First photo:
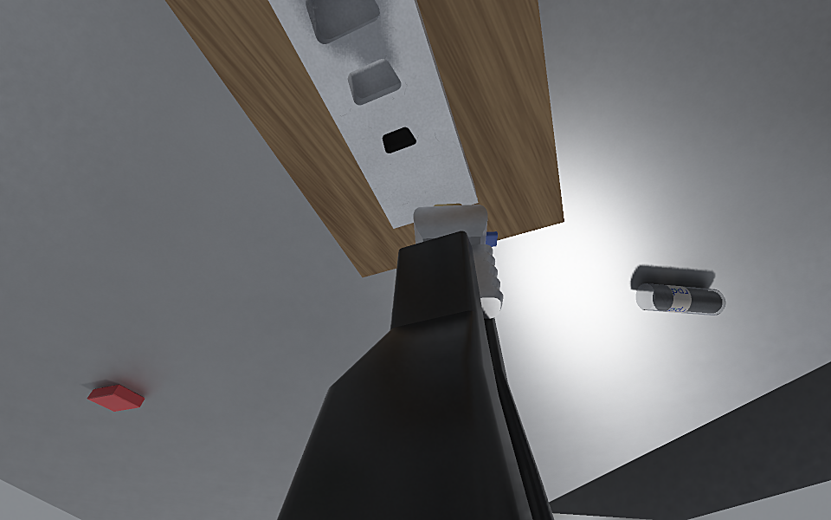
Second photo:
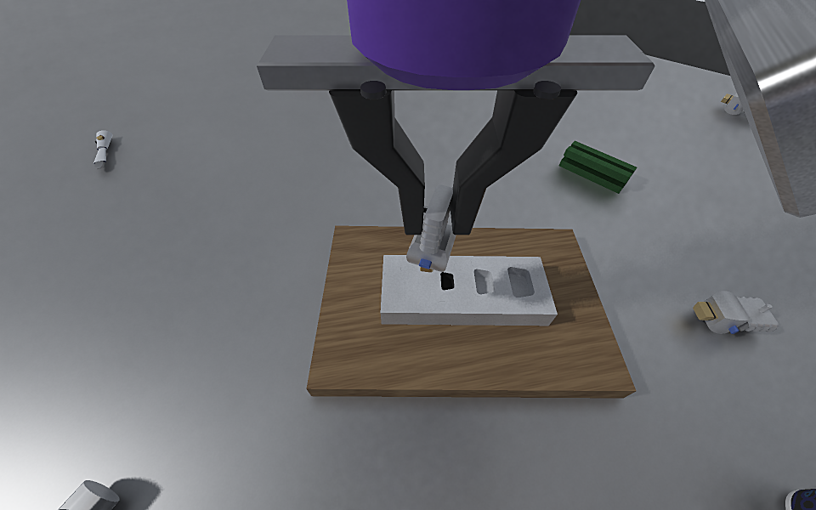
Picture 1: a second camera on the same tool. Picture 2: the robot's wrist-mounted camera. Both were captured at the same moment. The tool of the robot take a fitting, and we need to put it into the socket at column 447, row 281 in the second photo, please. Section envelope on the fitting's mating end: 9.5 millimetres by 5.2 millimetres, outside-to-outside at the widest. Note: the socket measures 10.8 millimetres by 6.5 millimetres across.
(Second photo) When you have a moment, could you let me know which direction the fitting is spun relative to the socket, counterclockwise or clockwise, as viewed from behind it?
Clockwise
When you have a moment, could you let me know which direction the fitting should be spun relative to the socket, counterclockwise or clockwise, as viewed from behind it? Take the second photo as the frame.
Counterclockwise
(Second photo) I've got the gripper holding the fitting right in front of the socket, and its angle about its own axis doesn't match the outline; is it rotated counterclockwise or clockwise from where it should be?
It's rotated 18° clockwise from where it should be.
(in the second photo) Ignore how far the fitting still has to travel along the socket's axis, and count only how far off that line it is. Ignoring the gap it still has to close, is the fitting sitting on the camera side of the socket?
Yes
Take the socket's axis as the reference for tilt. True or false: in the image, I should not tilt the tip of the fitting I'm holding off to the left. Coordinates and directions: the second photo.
True
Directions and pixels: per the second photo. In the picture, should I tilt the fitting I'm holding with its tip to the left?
No
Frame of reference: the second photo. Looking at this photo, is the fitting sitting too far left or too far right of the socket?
It's sitting too far left.
